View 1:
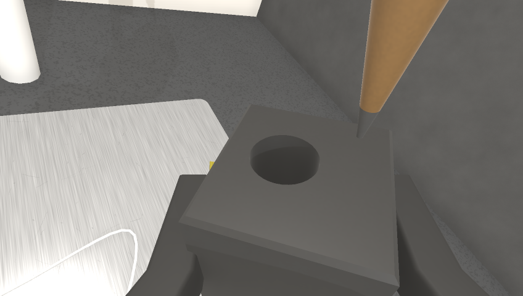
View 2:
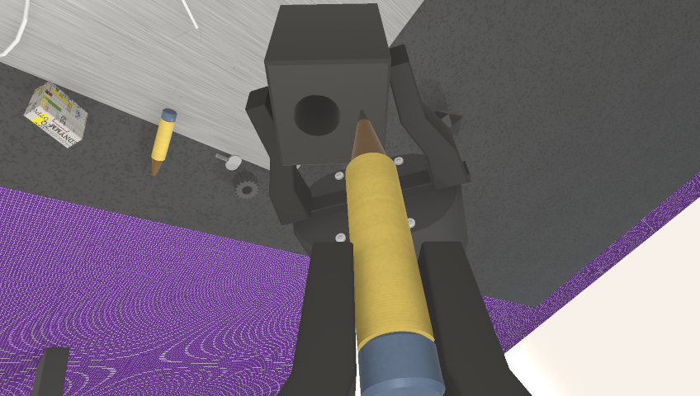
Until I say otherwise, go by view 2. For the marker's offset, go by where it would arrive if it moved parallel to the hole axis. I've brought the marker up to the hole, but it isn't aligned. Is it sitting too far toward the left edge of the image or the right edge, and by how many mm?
The right edge, 15.8 mm
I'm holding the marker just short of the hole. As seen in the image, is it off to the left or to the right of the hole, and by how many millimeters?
To the right, 15.8 mm
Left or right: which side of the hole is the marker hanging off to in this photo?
right
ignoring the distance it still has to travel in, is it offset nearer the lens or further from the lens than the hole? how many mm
nearer the lens, 5.5 mm
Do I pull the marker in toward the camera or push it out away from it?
Push it out away from the camera, 5.5 mm.
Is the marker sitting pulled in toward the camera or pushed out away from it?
Pulled in toward the camera, 5.5 mm.
